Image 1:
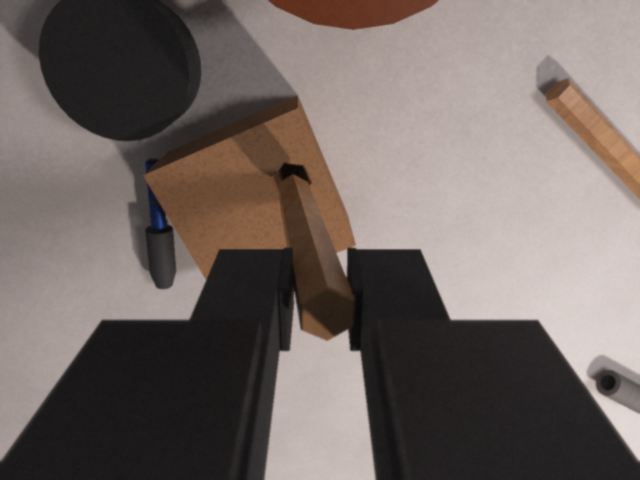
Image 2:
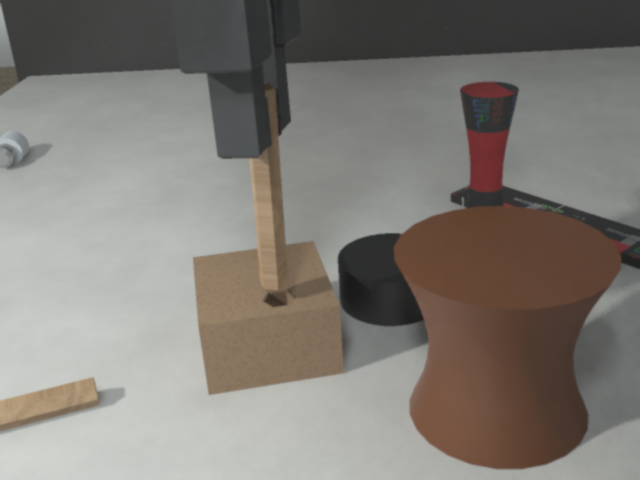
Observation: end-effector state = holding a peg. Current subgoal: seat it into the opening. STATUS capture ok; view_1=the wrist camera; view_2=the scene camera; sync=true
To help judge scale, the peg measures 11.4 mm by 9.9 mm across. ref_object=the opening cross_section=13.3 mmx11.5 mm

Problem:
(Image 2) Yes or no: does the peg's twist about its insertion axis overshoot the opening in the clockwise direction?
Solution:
Yes
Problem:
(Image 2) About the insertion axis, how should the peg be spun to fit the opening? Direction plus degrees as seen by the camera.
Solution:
CCW 22°
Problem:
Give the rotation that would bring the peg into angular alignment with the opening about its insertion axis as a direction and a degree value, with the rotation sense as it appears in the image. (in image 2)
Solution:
anticlockwise 22 deg
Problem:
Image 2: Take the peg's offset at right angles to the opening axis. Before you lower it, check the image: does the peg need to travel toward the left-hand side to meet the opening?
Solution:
No
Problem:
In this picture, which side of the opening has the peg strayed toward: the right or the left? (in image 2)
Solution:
It has strayed toward the left.
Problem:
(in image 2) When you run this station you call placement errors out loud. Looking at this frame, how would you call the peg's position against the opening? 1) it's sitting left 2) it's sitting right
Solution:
1
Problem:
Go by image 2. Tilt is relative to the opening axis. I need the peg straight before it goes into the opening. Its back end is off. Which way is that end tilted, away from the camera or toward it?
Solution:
Toward the camera.
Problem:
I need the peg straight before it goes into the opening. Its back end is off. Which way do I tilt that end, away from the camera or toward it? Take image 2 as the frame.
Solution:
Away from the camera.
